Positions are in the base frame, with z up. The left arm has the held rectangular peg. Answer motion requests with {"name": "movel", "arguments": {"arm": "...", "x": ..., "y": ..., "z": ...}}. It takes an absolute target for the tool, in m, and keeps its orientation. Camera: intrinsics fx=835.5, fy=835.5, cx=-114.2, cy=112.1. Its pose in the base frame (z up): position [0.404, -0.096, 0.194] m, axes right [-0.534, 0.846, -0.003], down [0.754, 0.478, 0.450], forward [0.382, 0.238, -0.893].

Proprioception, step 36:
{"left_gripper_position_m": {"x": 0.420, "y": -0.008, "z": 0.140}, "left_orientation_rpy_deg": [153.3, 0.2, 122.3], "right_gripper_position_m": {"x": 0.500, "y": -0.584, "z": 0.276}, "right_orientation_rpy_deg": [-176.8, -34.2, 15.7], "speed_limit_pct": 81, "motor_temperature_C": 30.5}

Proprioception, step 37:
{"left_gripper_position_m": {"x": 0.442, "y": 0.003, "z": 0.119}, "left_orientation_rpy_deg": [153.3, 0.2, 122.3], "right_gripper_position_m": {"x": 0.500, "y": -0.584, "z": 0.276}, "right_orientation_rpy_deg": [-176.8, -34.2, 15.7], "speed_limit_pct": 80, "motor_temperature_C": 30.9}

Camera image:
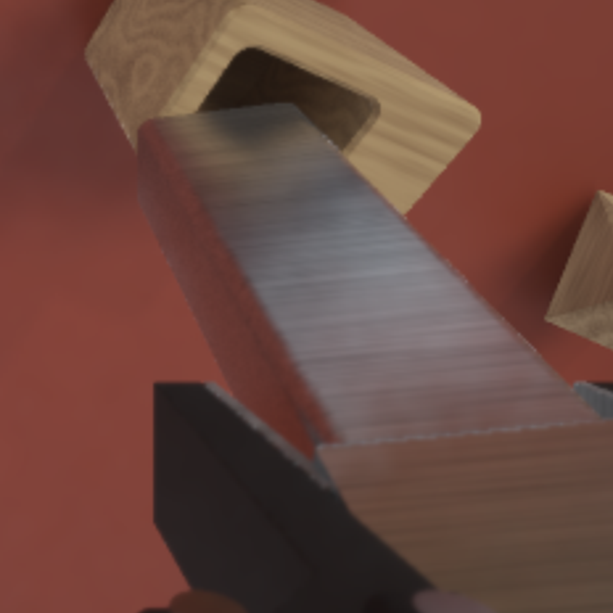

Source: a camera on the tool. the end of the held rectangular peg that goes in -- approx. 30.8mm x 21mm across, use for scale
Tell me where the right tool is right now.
{"x": 0.500, "y": -0.584, "z": 0.276}

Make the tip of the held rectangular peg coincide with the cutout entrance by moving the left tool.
{"name": "movel", "arguments": {"arm": "left", "x": 0.429, "y": 0.008, "z": 0.119}}

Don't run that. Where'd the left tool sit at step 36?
{"x": 0.420, "y": -0.008, "z": 0.140}
